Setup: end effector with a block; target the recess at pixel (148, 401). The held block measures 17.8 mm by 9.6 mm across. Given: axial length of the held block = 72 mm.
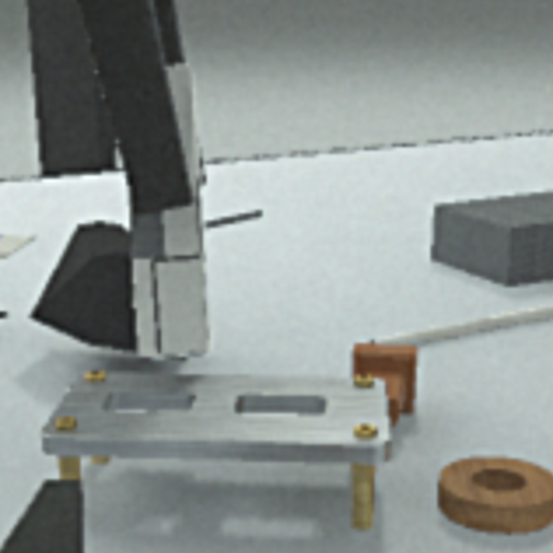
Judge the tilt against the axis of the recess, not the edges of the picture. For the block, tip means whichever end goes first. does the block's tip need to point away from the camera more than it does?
yes
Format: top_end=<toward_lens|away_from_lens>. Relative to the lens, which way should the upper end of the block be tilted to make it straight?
top_end=toward_lens
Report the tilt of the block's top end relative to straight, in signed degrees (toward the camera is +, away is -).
-20°
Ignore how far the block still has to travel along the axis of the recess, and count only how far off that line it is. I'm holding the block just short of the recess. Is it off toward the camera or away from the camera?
It's off away from the camera.
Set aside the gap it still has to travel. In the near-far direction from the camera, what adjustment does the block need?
Move it nearer the camera.
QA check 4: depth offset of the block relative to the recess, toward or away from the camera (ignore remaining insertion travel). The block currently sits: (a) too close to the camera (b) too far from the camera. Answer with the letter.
b
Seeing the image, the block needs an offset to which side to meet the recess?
The left
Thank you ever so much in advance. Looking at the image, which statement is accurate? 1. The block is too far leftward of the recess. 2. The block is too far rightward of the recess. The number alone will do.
2
